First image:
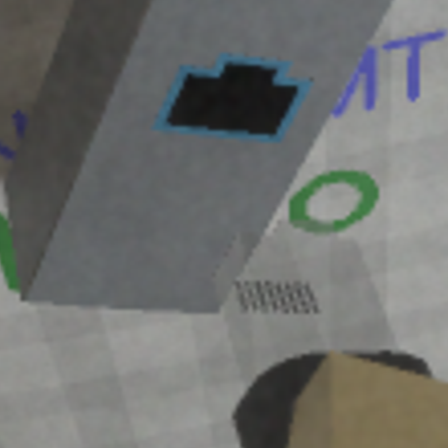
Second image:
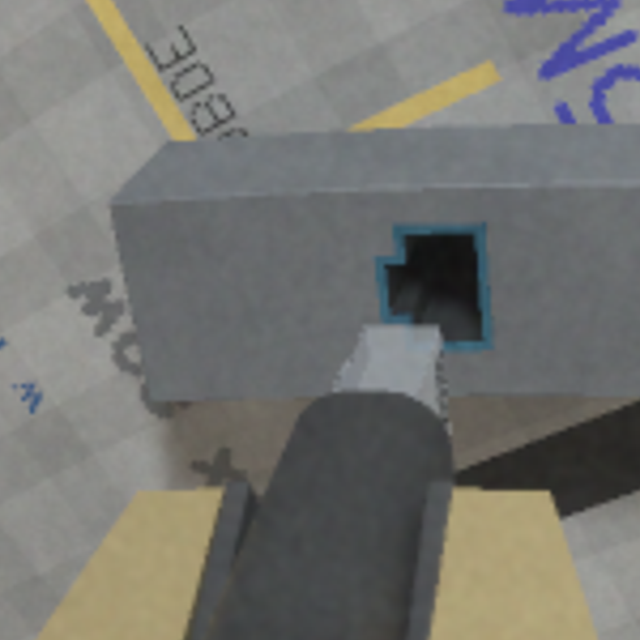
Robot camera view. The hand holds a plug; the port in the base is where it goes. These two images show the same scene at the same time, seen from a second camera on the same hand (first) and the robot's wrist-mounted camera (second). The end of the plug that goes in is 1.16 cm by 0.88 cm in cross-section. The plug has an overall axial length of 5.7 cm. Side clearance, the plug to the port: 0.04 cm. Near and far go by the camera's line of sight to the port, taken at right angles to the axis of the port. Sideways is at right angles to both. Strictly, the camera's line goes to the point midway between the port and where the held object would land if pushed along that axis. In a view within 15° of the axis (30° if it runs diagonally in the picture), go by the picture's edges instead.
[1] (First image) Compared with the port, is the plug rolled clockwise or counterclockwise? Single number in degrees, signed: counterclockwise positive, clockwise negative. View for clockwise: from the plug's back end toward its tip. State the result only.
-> 0
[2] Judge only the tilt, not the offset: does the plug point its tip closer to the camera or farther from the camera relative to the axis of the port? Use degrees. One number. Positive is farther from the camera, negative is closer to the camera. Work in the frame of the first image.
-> 0
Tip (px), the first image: (283, 256)
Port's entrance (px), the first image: (232, 105)
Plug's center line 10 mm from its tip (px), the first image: (313, 344)
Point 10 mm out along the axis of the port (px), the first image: (256, 179)
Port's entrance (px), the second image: (443, 288)
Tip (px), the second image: (409, 382)
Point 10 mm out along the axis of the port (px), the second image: (427, 334)
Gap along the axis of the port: 19.6 mm
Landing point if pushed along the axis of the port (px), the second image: (443, 287)
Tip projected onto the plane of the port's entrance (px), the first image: (233, 105)
